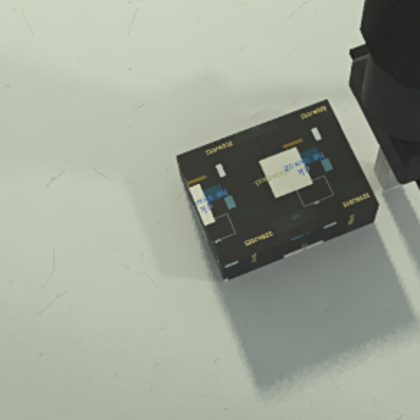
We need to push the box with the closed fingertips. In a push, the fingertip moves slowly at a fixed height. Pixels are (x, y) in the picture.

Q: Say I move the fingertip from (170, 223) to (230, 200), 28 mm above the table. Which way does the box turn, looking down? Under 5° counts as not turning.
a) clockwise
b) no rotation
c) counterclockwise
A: b
